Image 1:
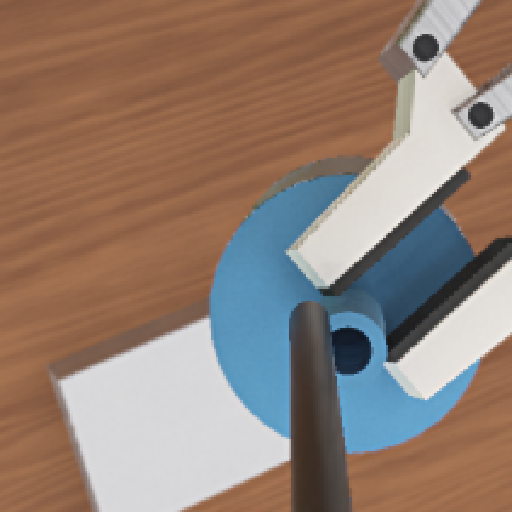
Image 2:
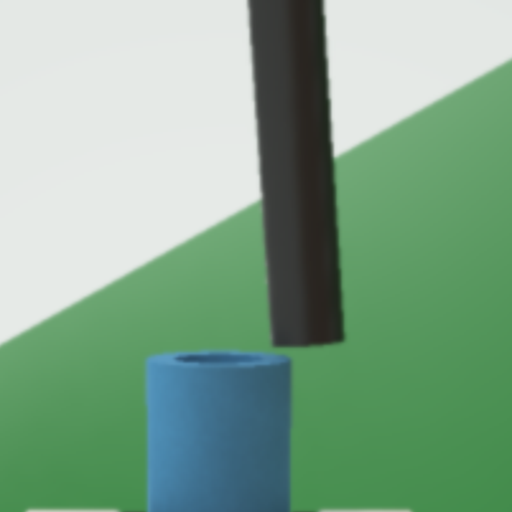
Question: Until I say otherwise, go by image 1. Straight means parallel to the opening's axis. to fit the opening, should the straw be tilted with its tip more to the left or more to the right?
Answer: right

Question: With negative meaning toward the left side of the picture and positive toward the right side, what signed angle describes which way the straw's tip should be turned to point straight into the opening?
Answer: +2°

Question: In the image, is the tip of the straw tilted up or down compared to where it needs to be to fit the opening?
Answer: up

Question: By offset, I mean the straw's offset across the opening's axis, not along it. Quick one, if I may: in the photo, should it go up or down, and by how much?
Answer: Down, 5 mm

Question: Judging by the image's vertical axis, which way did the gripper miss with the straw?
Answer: Up

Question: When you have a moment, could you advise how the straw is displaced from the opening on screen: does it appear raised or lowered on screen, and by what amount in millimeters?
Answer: Raised, 5 mm

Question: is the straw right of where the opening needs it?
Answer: no

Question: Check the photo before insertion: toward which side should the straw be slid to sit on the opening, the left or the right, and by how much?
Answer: The right, 6 mm
